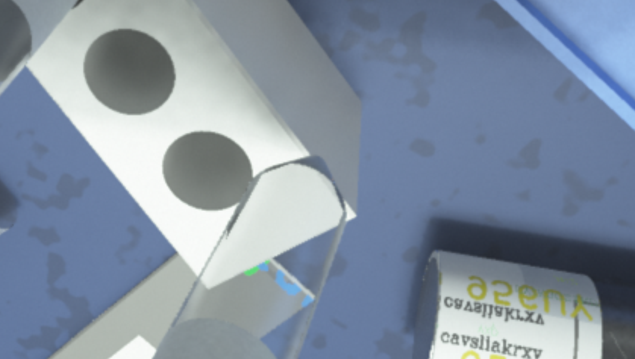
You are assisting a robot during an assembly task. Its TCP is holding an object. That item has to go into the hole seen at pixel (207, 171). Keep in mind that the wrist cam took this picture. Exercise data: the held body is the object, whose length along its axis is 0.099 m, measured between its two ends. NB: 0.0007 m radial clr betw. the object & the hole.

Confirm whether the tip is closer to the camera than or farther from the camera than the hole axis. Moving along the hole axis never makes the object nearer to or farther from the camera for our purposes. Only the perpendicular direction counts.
Closer
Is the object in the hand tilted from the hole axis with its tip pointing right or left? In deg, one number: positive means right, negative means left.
8
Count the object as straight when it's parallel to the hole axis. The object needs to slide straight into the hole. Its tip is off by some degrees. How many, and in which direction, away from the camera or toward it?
2 degrees, toward the camera.
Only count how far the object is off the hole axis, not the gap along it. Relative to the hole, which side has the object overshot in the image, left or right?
Right
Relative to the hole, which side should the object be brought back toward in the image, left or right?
Left
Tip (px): (314, 165)
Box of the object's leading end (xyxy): [302, 154, 326, 175]
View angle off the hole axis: 31°
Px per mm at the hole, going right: 5.7
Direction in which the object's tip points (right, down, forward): [0.39, -0.41, 0.83]
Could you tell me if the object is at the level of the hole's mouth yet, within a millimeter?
No
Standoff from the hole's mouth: 13 mm
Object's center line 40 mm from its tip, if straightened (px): (293, 330)
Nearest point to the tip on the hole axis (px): (194, 210)
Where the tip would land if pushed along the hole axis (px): (319, 127)
